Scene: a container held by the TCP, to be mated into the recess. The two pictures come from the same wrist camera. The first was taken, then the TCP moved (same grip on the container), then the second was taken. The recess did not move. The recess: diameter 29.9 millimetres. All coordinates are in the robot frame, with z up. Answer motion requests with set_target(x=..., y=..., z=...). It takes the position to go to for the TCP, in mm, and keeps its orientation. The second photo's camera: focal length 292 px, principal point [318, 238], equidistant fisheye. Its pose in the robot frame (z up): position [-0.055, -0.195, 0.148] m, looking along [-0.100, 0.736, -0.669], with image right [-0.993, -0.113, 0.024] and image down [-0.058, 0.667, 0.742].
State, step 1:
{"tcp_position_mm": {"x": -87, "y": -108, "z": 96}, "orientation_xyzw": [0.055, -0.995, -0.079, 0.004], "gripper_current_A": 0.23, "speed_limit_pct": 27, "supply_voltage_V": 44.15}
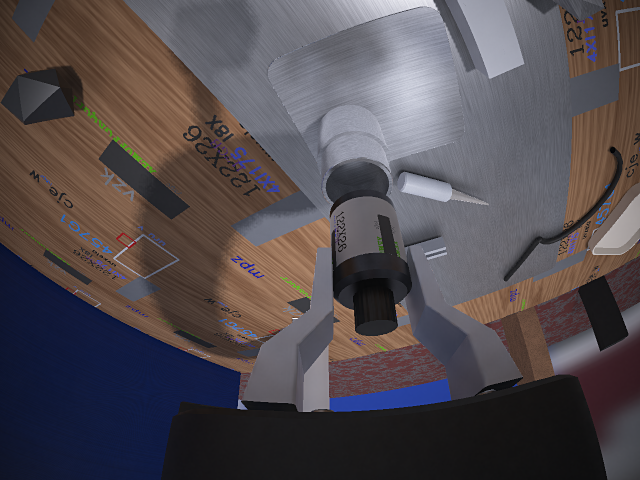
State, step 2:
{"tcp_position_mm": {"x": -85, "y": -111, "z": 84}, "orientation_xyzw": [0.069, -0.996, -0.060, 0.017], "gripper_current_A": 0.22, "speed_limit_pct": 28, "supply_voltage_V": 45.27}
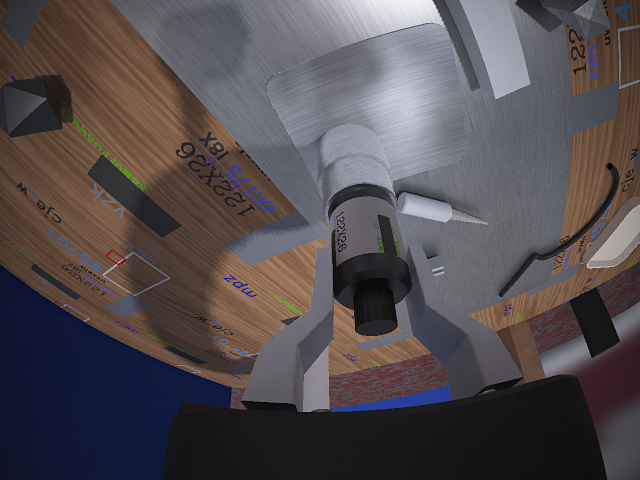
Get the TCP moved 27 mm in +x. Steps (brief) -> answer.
Now at {"x": -85, "y": -111, "z": 84}
Move by {"x": 27, "y": 0, "z": 0}
x: -85 + 27 = -58
y: -111 + 0 = -111
z: 84 + 0 = 84
Answer: set_target(x=-58, y=-111, z=84)
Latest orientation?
[0.069, -0.996, -0.060, 0.017]
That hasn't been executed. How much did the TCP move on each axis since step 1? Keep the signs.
{"x": 2, "y": -3, "z": -12}
